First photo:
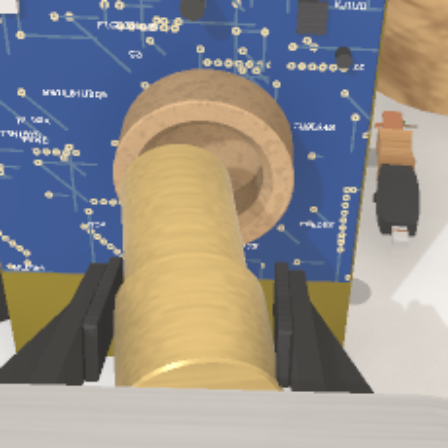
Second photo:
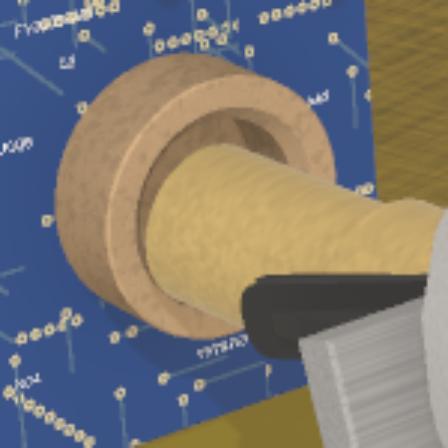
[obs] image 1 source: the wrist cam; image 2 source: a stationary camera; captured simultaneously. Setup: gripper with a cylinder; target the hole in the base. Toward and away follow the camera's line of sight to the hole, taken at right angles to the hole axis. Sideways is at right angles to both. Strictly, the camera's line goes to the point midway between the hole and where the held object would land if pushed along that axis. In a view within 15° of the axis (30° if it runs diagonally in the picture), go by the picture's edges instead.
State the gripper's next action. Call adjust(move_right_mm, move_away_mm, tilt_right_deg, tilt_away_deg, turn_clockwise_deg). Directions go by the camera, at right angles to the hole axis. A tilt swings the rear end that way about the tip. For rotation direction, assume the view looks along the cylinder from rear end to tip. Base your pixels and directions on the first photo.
adjust(5.1, -0.1, -9, -2, 0)

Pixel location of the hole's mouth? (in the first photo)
(203, 181)

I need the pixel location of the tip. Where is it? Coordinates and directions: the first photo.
(176, 189)

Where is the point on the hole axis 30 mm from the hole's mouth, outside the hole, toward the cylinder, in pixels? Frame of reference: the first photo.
(193, 277)

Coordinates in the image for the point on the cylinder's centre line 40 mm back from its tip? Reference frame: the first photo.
(193, 337)

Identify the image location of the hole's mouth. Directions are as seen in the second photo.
(225, 209)

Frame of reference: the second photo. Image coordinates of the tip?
(208, 223)

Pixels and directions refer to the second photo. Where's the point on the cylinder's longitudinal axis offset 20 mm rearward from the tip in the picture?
(314, 267)

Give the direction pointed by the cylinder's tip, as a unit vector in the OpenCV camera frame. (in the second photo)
[-0.75, -0.29, 0.60]

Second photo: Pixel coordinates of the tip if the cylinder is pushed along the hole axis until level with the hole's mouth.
(192, 215)

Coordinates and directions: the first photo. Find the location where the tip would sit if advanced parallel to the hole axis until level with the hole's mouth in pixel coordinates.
(178, 178)
